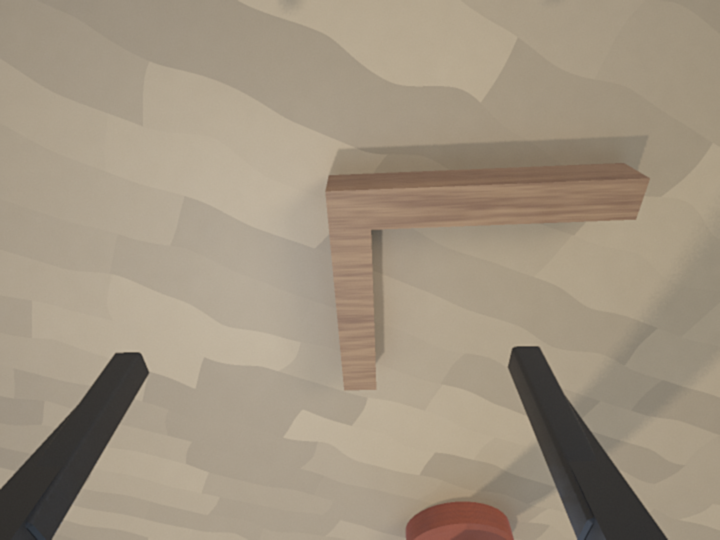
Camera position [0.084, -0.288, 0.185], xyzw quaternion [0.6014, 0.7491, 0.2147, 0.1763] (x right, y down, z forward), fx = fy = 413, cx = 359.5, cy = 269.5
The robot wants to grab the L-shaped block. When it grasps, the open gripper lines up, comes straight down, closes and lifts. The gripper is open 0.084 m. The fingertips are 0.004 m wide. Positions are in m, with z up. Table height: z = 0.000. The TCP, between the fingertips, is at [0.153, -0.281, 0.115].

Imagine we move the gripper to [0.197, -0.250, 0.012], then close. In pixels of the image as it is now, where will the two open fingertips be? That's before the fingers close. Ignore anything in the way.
[303, 288] and [469, 285]

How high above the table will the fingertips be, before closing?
0.012 m

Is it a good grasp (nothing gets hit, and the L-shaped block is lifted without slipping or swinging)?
Yes.

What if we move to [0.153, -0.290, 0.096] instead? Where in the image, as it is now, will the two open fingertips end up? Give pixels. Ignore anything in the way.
[141, 306] and [455, 301]

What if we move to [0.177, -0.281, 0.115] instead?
[151, 427] and [471, 423]
